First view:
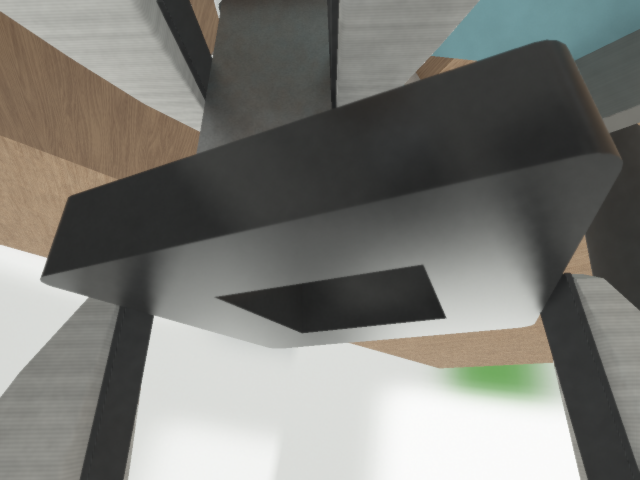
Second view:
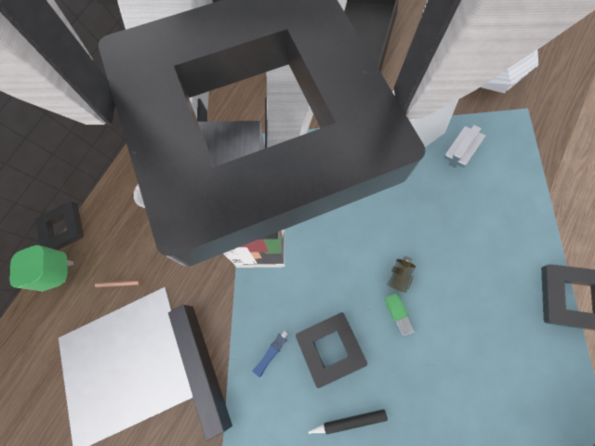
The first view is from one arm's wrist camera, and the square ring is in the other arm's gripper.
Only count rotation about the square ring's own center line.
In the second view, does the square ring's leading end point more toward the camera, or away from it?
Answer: away

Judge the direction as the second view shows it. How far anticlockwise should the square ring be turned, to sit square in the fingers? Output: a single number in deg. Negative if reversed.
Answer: -21
